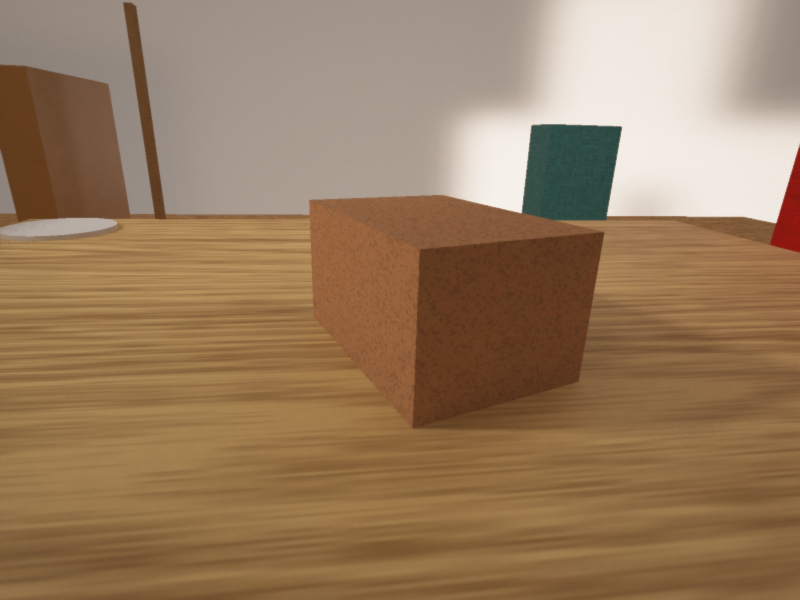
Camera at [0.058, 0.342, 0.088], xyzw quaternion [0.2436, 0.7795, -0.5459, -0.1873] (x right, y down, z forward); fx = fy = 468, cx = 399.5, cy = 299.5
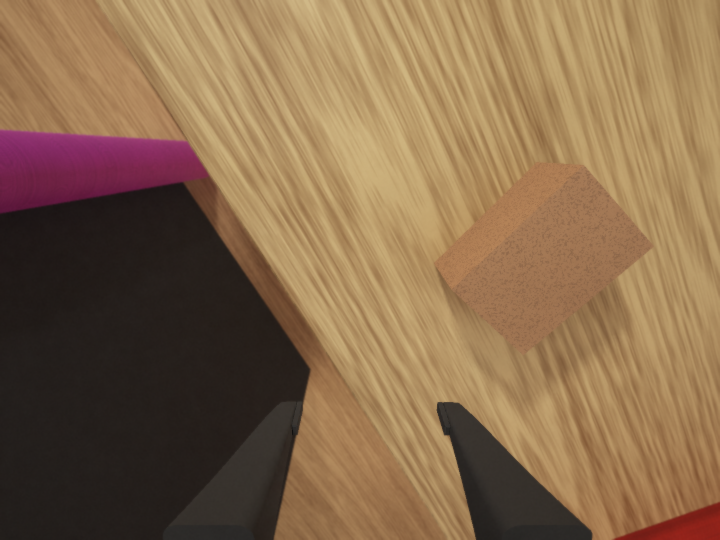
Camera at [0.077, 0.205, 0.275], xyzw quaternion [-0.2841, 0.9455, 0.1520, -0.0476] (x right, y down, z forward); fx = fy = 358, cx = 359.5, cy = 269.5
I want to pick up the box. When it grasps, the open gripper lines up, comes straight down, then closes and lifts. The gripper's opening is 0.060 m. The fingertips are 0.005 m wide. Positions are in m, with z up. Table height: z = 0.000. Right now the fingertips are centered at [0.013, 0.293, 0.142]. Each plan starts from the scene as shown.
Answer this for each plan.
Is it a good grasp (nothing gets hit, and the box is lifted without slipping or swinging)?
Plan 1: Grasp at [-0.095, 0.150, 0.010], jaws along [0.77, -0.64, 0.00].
No.
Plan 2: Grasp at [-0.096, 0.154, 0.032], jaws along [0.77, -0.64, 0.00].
No.
